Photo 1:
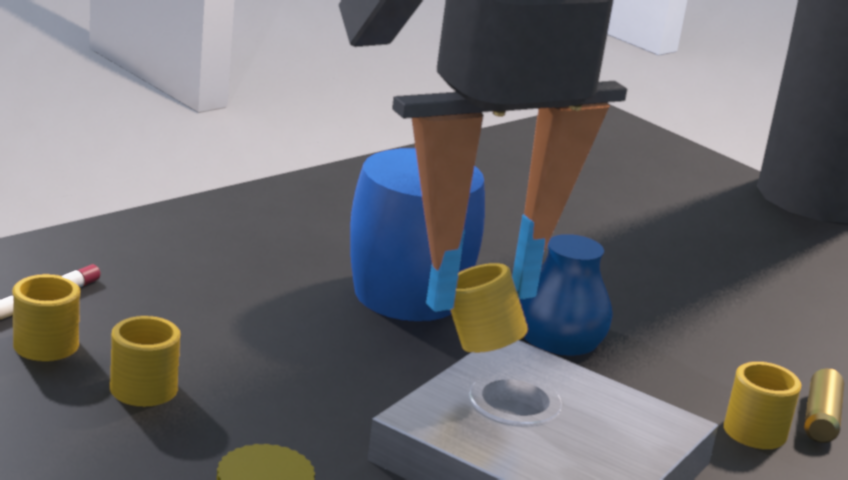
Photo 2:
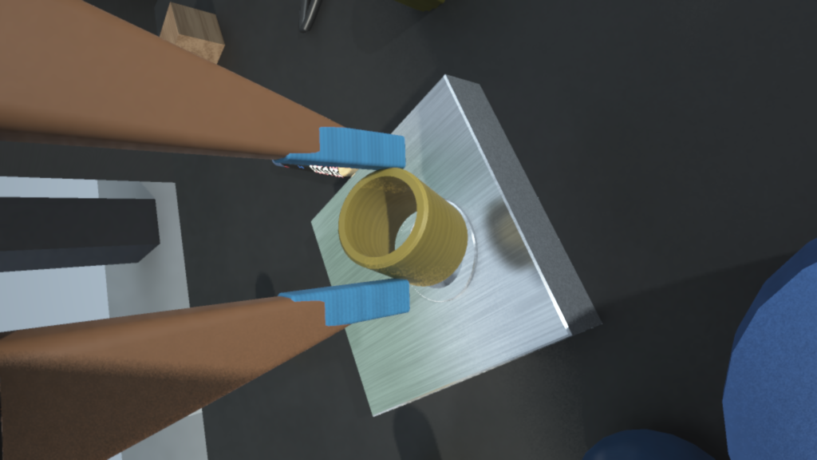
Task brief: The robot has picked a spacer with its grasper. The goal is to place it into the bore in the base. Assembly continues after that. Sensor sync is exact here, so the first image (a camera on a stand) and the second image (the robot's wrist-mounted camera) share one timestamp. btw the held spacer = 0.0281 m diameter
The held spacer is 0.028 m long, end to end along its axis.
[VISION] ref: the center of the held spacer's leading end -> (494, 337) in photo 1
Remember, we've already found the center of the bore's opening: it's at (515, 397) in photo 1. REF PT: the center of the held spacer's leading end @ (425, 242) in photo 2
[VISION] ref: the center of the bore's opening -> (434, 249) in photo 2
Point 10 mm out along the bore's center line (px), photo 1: (519, 376)
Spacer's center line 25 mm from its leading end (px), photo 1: (478, 282)
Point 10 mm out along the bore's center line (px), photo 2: (414, 251)
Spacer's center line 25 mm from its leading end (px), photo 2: (384, 218)
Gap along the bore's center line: 20.4 mm
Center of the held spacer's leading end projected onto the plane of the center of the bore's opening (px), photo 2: (467, 239)
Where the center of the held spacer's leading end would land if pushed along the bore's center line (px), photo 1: (488, 379)

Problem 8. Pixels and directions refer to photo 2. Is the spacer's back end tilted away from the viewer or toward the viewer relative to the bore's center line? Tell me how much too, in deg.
Toward, 19 degrees

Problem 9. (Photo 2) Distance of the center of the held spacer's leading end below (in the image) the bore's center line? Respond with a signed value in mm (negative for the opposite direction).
-2.8

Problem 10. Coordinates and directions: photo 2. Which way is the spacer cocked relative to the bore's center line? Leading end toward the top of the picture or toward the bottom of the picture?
Down

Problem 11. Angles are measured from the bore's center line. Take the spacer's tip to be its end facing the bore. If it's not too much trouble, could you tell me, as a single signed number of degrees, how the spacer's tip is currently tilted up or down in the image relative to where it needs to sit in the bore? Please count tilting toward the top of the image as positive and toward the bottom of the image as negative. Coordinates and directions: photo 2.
-16°

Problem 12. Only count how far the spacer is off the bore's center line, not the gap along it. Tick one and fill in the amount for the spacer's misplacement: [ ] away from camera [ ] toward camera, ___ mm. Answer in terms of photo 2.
Toward camera, 16.5 mm

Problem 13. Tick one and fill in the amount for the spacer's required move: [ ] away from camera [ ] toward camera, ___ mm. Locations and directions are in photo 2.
Away from camera, 16.5 mm

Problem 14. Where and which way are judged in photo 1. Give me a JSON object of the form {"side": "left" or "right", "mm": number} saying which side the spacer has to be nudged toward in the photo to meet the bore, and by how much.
{"side": "right", "mm": 12.6}

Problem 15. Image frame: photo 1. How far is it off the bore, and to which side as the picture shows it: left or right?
12.6 mm to the left
